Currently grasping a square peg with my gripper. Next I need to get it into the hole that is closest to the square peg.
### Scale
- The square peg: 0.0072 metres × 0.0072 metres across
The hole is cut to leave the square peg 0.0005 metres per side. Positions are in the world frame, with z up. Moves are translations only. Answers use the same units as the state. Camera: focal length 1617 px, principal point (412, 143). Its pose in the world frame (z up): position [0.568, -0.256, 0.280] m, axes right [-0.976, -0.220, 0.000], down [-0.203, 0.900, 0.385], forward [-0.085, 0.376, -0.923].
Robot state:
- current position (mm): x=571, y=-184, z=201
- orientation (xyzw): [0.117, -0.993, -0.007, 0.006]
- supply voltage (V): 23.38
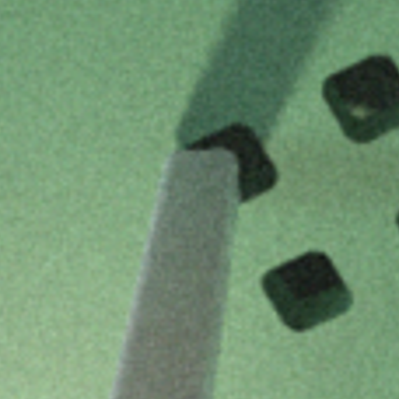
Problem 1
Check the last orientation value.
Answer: [0.117, -0.993, -0.007, 0.006]
